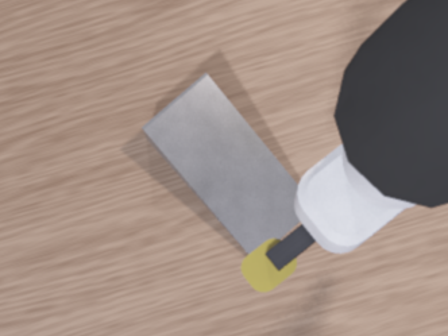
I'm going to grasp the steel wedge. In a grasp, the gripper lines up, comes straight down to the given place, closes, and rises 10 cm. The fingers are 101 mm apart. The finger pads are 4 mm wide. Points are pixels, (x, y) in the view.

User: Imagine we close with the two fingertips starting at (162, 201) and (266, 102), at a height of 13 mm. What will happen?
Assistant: It's held firmly, and lifts cleanly.
